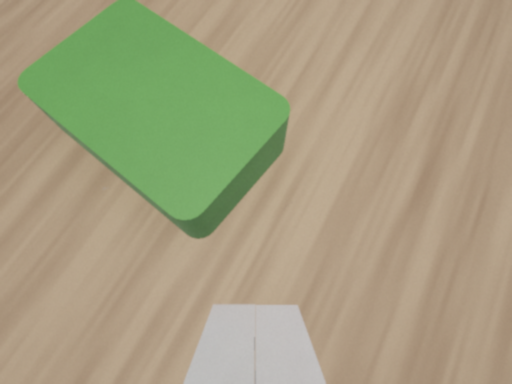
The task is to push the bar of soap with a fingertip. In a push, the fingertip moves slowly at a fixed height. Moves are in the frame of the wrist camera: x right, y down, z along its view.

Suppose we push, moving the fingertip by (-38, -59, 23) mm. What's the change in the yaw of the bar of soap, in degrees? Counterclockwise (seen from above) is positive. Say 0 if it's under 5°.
-13

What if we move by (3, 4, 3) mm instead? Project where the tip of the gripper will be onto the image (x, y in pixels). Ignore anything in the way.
(265, 345)

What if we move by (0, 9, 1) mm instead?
(255, 364)
